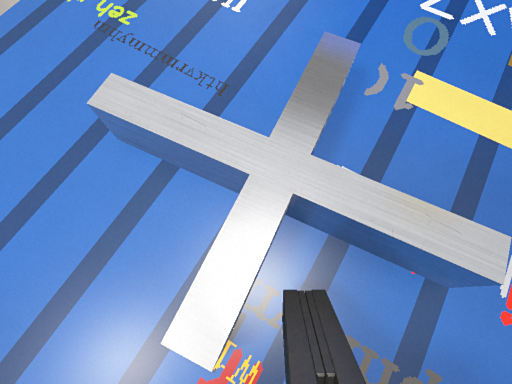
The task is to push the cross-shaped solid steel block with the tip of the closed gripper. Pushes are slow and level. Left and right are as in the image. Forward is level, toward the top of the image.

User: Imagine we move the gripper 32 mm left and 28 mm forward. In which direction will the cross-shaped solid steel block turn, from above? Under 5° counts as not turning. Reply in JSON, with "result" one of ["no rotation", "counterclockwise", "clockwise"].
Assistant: {"result": "clockwise"}

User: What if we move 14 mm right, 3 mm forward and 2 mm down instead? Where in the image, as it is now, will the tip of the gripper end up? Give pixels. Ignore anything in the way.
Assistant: (339, 296)

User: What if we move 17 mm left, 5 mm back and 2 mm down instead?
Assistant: (257, 320)
